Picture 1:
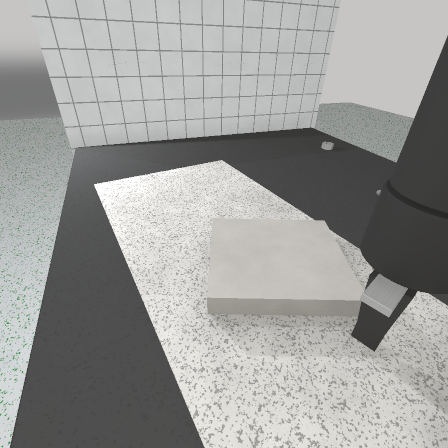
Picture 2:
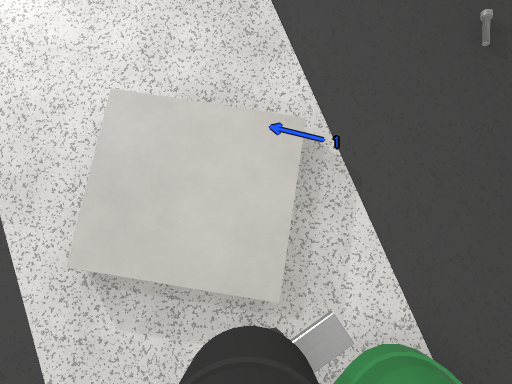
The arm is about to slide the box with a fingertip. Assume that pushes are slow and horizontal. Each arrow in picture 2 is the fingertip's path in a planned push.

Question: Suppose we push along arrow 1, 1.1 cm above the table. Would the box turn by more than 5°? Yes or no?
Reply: Yes
